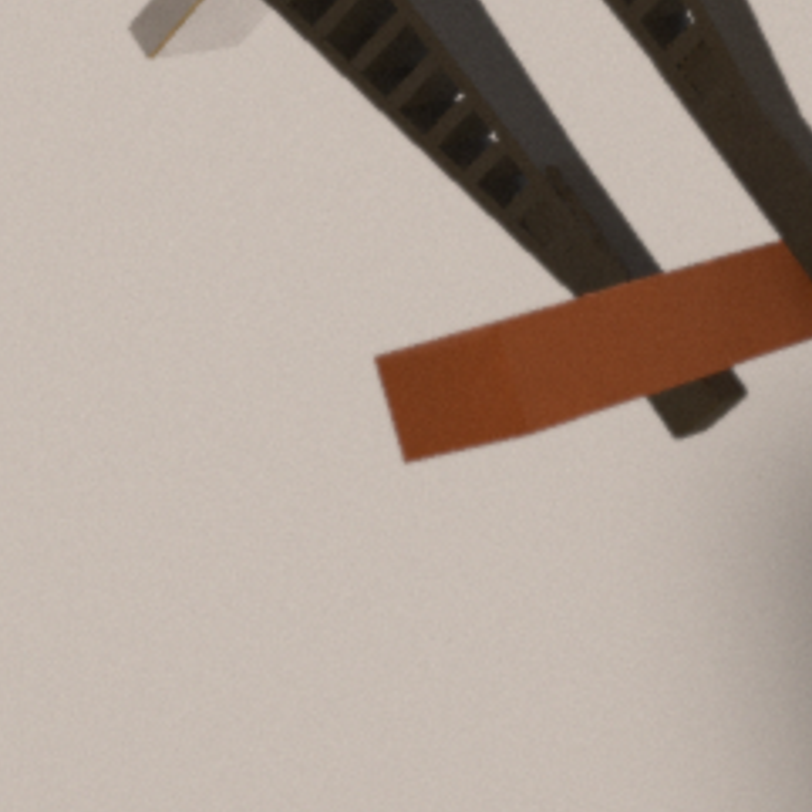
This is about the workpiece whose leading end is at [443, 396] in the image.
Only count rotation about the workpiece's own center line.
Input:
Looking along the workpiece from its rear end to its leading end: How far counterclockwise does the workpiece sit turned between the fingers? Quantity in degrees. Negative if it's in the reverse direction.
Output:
22

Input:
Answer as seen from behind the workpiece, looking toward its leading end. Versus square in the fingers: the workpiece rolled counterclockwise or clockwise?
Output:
counterclockwise

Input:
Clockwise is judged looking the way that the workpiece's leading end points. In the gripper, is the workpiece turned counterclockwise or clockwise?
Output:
counterclockwise
